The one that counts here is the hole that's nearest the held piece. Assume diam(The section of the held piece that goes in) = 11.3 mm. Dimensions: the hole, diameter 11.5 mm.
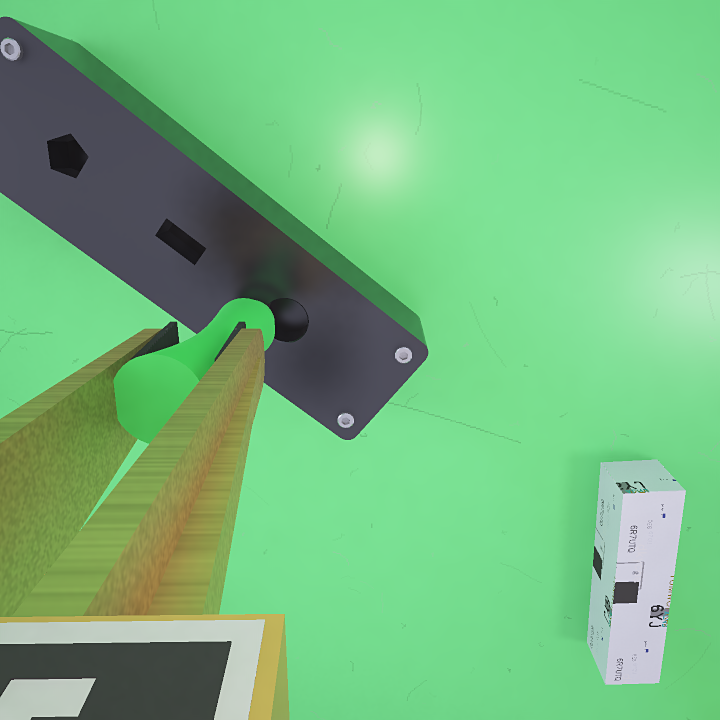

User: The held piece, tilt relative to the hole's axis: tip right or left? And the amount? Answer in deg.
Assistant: 1 degree right

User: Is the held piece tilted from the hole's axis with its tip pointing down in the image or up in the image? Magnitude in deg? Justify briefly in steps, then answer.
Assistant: Tip at [254, 320]
50 mm back along its center line: [185, 378]
If it were straight, that would be at [193, 401]
The difference has a component of 23.5 px up in the image
At about 5.48 px/mm, that's 23.5 / 5.48 = 4.3 mm
Its tail end leans asin(4.3 / 50) = 5° that way, so its tip points down in the image
Final answer: 5 degrees down

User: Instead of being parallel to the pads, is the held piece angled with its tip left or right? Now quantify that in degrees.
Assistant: 4 degrees right

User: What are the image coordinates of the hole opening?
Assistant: [285, 320]

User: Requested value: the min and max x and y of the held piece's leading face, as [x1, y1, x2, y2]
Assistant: [235, 302, 272, 338]

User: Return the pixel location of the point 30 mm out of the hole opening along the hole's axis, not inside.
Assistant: [262, 361]

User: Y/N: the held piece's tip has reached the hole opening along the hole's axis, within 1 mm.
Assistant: yes

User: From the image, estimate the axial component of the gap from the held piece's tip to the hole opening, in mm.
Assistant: 0.6

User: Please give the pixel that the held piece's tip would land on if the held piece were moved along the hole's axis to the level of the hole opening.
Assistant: [254, 319]
